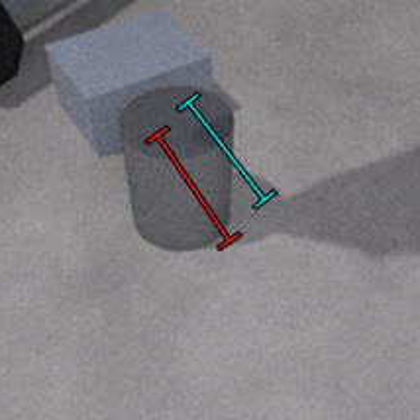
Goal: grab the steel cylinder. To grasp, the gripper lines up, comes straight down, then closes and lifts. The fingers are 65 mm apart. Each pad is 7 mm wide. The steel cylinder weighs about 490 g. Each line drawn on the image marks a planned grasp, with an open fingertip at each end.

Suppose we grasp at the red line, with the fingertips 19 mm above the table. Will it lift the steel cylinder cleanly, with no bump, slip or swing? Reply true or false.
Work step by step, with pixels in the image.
Open fingertips: (157, 135) and (229, 241)
Way in: clear.
The fingers overlap it by 30 mm from their tips.
Width at the pads: 39 mm
Once gripped, the pads press on it head-on.
Weight: about 490 g
Center of mass: (179, 171), 3 mm horizontally from the middle of where it's gripped
The pads can hold that.
Answer: true
